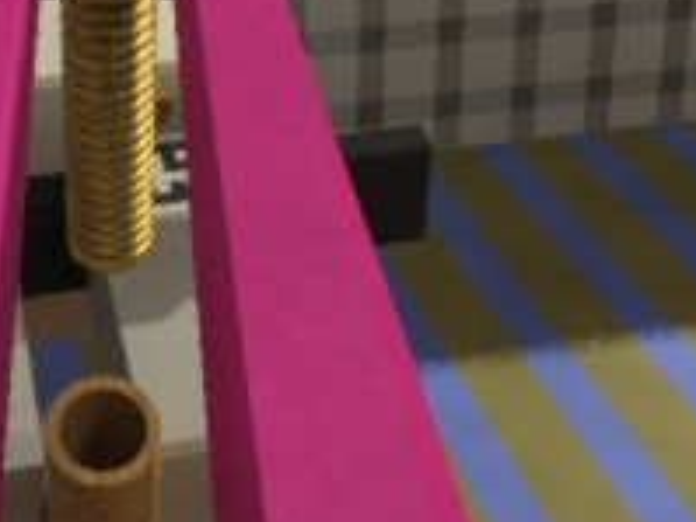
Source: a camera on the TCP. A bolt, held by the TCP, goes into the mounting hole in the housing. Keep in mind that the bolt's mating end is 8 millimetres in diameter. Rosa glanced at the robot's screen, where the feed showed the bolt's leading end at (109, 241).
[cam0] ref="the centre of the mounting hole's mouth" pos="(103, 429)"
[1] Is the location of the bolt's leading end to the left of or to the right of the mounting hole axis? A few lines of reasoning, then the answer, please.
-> Tip at (109, 241), mounting hole at (103, 429)
Gap along the axis ≈ 18.1 mm
Pushed straight in, it lands at (110, 363)
Its miss has a component of 8.1 px to the right
Scale that way ≈ 10.23 px/mm
Offset = 8.1 / 10.23 = 0.8 mm
=> Right
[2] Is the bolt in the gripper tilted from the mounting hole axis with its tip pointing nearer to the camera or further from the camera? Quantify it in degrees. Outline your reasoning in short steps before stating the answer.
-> Tip at (109, 241)
20 mm back along its center line: (108, 79)
If it were straight, that would be at (108, 79)
The difference has a component of 0.0 px nearer to the camera
At about 8.29 px/mm, that's 0.0 / 8.29 = 0.0 mm
Its back end leans asin(0.0 / 20) = 0° that way
=> 0°
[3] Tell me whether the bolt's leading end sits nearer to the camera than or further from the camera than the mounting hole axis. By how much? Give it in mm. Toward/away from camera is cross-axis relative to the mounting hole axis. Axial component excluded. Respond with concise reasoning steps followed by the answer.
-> Tip at (109, 241), mounting hole at (103, 429)
Gap along the axis ≈ 18.1 mm
Pushed straight in, it lands at (110, 363)
Its miss has a component of 65.3 px further from the camera
Scale that way ≈ 9.37 px/mm
Offset = 65.3 / 9.37 = 7.0 mm
=> 7.0 mm further
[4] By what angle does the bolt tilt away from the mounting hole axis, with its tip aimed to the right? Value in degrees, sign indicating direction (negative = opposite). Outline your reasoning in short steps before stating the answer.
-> Tip at (109, 241)
20 mm back along its center line: (108, 79)
If it were straight, that would be at (108, 79)
The difference has a component of 0.0 px to the right
At about 11.91 px/mm, that's 0.0 / 11.91 = 0.0 mm
Its back end leans asin(0.0 / 20) = 0° that way
=> 0
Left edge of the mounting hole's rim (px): (58, 429)
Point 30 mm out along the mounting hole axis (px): (100, 211)
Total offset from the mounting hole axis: 7.0 mm
